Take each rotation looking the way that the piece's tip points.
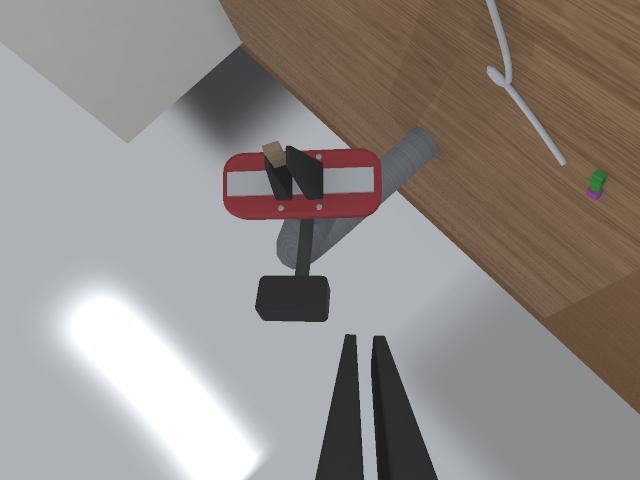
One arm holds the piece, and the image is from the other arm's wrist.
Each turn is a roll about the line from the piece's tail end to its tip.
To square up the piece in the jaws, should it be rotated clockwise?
no
